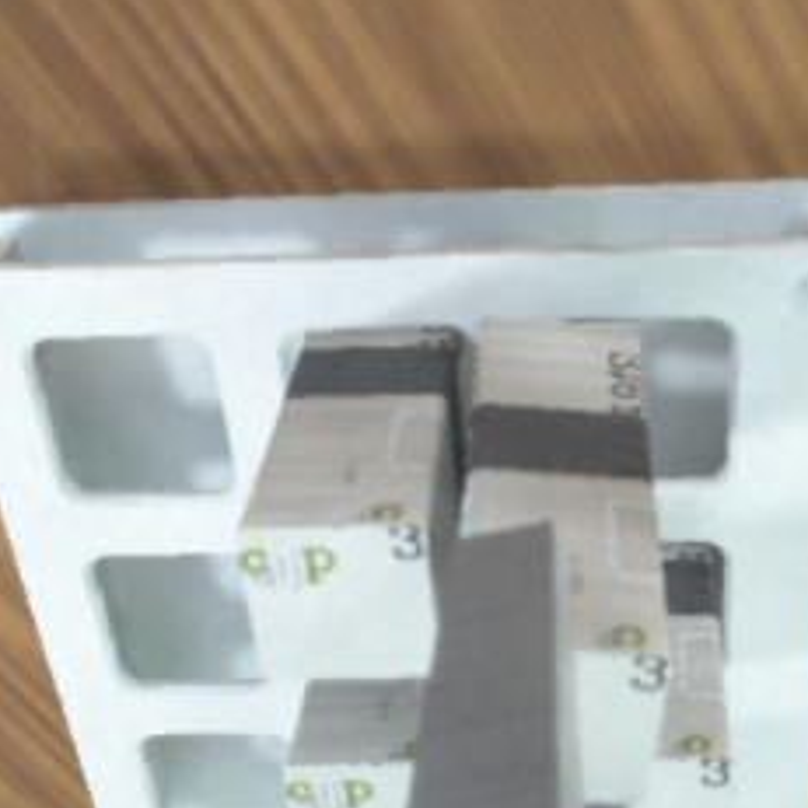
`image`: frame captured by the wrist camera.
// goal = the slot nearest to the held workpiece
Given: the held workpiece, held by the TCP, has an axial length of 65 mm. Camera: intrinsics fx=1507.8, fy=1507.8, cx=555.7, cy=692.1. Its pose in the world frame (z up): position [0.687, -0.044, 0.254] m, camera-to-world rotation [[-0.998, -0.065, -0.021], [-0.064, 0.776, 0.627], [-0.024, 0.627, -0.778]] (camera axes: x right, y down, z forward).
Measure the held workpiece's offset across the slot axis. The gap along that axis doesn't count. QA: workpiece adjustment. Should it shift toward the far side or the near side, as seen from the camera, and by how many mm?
Far side, 3 mm
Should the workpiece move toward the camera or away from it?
away
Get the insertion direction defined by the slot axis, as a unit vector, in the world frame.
[0.00, 0.00, -1.00]
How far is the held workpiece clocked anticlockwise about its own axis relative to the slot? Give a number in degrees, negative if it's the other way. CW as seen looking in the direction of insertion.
-8
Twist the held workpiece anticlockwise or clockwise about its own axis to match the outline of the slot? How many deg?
8° anticlockwise
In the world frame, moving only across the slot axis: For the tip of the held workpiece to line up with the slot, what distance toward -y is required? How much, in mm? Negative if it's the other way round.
-2
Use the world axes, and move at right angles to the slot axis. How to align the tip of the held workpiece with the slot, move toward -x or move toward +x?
-x
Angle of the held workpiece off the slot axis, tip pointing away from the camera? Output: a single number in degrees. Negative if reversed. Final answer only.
-4
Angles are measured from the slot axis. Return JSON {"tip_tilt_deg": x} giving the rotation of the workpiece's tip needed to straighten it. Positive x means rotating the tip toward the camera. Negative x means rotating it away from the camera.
{"tip_tilt_deg": -4}
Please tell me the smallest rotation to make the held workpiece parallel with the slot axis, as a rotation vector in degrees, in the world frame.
[3, 2, 0]
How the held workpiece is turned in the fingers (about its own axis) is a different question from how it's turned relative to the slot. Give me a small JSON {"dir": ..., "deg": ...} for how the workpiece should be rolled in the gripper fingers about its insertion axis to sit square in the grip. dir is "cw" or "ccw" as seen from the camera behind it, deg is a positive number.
{"dir": "ccw", "deg": 19}
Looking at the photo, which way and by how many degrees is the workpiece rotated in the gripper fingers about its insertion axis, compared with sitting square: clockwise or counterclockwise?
clockwise, 19°
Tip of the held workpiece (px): (551, 393)
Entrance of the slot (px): (638, 409)
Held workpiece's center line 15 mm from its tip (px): (552, 455)
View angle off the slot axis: 28°
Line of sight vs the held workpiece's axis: 31°
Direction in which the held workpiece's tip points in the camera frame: [-0.01, -0.67, 0.74]
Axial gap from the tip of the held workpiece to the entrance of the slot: 1 mm
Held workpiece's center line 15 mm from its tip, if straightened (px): (548, 449)
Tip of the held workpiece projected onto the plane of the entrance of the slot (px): (552, 388)
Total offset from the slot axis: 12 mm
